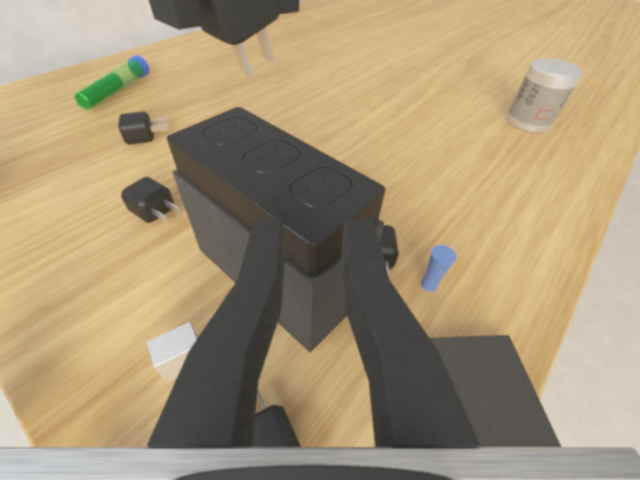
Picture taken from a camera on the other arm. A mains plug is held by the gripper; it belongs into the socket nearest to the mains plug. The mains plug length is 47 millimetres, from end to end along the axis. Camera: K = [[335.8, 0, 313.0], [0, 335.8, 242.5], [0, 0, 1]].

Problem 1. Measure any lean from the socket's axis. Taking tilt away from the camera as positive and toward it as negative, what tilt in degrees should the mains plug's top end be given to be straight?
+11°
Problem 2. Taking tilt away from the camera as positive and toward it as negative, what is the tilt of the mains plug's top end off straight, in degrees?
-11°
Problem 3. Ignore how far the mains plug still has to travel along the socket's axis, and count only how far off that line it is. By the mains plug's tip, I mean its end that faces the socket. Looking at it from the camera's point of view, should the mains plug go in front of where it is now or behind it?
front
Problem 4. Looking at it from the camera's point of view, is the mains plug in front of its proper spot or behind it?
behind
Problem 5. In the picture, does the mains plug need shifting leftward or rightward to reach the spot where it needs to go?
It needs shifting rightward.
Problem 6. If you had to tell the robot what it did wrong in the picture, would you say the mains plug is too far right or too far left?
I'd say it's too far left.
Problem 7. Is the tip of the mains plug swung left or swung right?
It's swung right.
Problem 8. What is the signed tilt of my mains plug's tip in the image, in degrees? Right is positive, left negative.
12°
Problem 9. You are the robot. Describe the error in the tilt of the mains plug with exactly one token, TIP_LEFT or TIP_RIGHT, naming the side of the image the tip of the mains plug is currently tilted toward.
TIP_RIGHT
